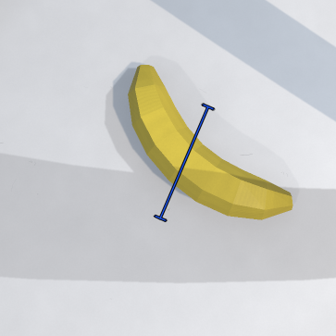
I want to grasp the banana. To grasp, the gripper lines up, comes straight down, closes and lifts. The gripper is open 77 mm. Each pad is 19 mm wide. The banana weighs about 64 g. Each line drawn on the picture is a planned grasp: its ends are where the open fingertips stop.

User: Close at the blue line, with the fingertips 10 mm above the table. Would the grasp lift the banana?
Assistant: Yes
